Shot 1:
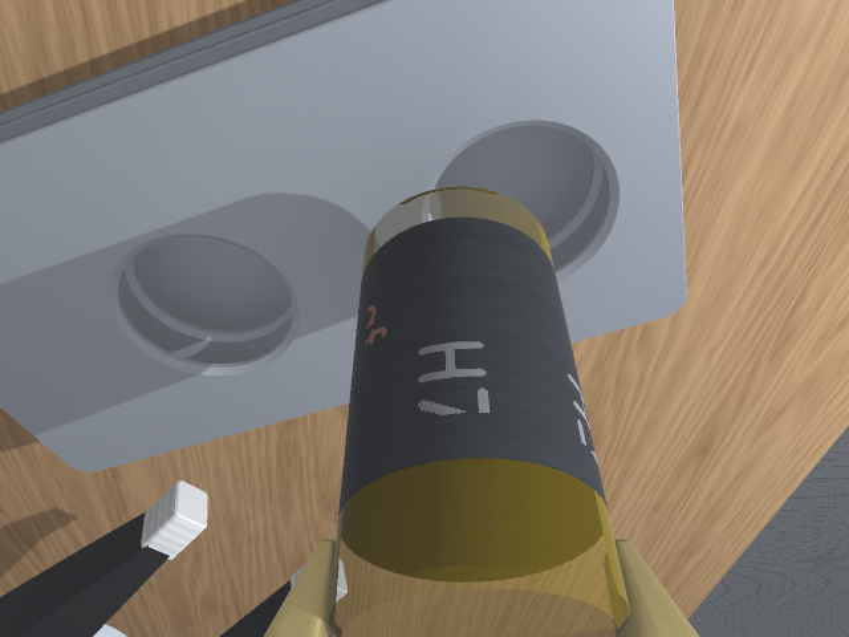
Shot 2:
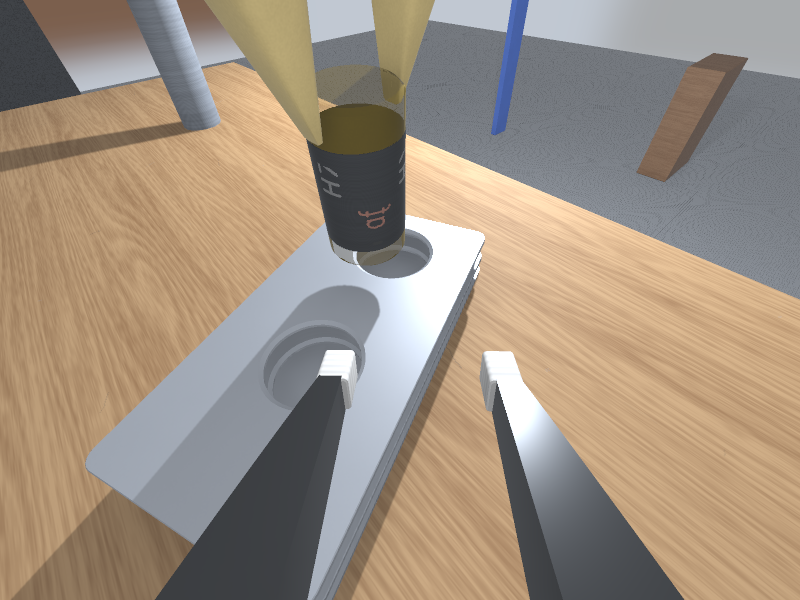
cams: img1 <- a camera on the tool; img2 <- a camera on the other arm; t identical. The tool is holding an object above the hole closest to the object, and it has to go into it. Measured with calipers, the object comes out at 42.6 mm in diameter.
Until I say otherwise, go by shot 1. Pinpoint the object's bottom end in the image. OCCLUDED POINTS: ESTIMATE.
(455, 259)
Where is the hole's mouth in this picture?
(520, 215)
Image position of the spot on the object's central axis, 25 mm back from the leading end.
(460, 338)
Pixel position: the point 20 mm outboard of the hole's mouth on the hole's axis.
(536, 260)
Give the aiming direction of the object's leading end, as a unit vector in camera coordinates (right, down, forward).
[0.00, -0.72, 0.70]
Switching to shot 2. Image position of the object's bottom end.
(368, 240)
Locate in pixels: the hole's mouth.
(392, 251)
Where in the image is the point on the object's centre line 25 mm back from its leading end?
(364, 205)
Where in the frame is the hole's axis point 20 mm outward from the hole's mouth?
(391, 225)
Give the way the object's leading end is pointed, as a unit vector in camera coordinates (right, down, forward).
[0.01, 0.60, 0.80]
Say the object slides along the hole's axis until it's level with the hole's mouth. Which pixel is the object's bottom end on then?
(371, 265)
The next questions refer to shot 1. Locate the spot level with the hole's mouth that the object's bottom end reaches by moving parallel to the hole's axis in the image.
(447, 215)
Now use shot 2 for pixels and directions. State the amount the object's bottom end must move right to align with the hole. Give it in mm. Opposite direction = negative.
14
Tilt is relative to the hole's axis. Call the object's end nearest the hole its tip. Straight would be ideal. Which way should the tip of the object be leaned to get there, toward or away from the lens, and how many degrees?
Toward the lens, 6.5°
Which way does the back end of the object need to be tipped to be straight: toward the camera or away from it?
The back end needs to be tipped away from the camera.
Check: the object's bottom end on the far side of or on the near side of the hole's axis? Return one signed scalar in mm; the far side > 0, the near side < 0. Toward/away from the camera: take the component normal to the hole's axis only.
-12
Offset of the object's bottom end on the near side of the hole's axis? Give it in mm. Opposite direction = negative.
12
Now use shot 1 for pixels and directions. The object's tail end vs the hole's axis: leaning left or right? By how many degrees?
5.3° left
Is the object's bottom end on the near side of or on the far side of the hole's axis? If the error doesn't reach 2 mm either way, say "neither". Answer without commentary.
Near side
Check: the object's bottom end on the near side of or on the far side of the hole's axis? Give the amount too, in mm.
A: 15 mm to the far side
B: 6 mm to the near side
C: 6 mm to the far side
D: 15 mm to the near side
B
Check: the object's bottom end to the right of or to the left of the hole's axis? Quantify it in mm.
18 mm left
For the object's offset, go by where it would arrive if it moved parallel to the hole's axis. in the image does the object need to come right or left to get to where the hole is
right
